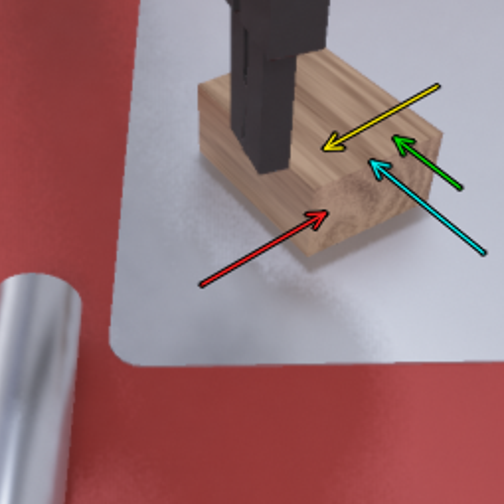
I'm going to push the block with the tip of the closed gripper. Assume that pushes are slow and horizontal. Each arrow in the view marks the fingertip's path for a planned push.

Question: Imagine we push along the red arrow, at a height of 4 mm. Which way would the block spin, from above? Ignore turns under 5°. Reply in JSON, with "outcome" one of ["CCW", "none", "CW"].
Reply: {"outcome": "CCW"}
